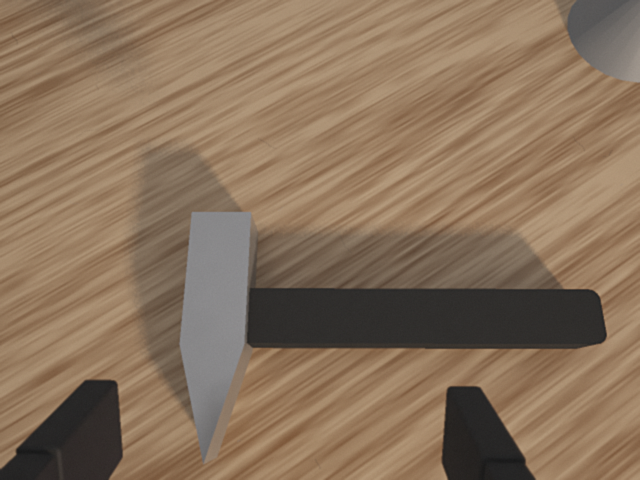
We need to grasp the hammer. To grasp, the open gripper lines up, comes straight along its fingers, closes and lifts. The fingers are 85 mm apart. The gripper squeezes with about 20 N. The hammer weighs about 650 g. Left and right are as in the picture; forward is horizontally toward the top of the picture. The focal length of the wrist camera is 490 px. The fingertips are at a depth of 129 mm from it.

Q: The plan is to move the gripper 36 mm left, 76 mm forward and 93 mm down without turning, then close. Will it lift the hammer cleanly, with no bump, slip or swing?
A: Yes
